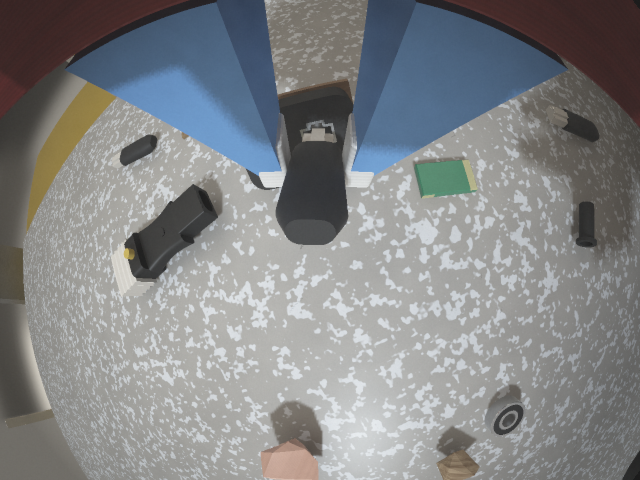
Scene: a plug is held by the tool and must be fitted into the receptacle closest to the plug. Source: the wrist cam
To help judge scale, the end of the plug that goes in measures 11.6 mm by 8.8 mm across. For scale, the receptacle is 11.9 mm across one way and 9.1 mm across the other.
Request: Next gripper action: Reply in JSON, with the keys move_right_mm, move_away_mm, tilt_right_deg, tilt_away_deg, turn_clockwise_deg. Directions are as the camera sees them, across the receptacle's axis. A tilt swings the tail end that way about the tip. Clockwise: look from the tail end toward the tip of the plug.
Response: {"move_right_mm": 0.0, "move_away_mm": 0.0, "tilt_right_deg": 2, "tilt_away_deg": 1, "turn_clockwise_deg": -14}
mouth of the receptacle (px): (318, 135)
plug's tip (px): (318, 140)
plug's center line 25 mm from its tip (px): (316, 168)
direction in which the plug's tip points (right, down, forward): [0.04, -0.69, 0.72]
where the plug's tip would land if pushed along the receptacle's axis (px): (318, 135)
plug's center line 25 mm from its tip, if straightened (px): (318, 169)
